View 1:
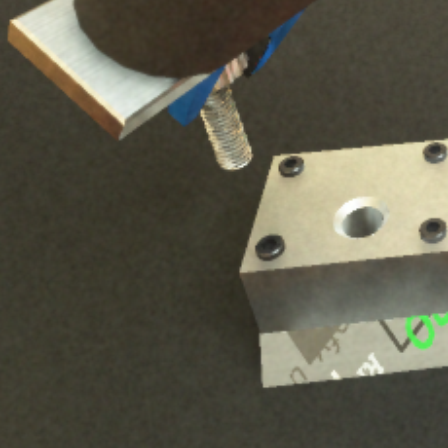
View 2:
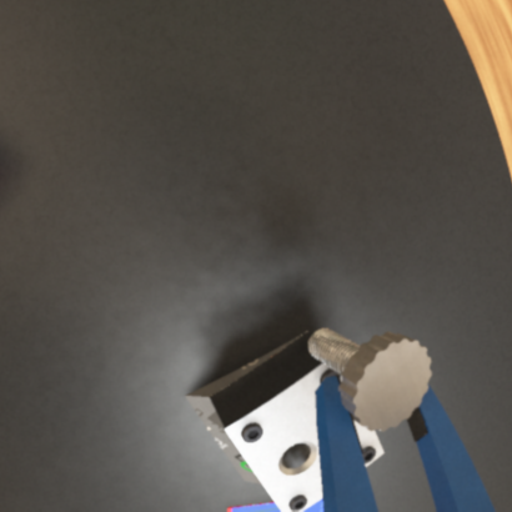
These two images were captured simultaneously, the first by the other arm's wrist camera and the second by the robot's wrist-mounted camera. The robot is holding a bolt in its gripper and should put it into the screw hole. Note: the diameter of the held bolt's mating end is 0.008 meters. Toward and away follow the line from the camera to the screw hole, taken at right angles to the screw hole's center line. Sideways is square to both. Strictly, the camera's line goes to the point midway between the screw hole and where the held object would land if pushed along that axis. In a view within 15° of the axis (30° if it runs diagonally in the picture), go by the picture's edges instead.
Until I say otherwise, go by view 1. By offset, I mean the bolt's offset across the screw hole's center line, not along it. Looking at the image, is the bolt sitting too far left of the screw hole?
Yes

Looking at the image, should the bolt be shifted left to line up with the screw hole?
No

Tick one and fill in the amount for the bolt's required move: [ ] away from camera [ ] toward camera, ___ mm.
Toward camera, 30 mm

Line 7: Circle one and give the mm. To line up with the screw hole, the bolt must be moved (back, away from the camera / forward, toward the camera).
Forward, toward the camera, 30 mm
